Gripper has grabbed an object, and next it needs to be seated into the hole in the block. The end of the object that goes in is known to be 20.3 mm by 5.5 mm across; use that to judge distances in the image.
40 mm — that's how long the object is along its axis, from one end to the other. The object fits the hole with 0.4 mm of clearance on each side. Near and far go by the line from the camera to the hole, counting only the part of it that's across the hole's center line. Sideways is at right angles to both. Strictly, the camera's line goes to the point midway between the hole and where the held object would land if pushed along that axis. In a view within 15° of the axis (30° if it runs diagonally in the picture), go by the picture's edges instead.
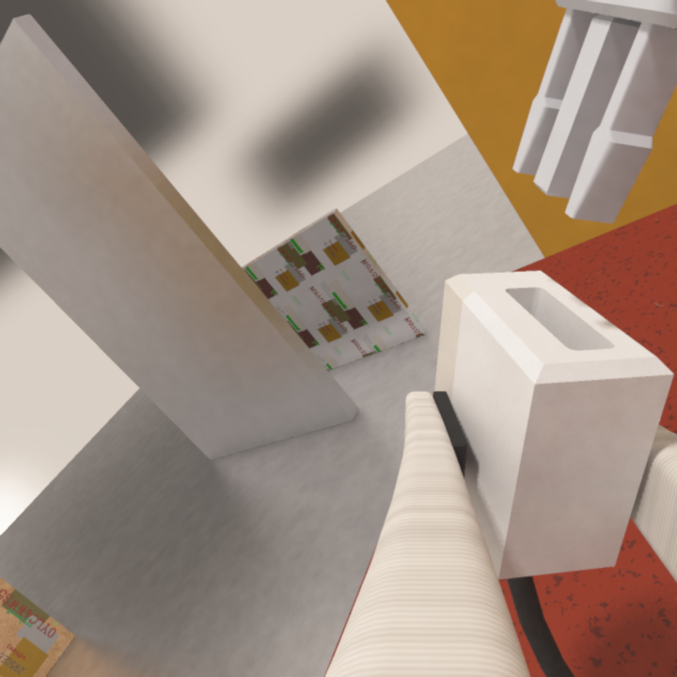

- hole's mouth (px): [554, 315]
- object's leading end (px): [558, 193]
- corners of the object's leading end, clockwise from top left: [511, 168], [547, 173], [614, 223], [571, 218]
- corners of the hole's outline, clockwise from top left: [502, 288], [541, 286], [618, 348], [570, 351]
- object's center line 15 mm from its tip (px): [607, 66]
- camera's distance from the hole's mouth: 8.6 cm
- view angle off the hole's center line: 68 degrees
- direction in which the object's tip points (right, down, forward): [-0.17, 0.83, 0.54]
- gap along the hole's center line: 16.8 mm
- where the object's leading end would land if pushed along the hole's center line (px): [537, 313]
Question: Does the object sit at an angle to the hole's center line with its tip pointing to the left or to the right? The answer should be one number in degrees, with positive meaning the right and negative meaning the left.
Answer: -11
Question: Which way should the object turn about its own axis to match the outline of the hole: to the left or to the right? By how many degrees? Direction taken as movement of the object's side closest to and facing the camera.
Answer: 0 degrees
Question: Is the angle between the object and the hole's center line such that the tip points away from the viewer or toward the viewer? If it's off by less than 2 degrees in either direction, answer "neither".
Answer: away
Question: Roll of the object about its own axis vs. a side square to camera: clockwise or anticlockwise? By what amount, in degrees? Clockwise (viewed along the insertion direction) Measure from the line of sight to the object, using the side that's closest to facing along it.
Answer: anticlockwise, 31 degrees
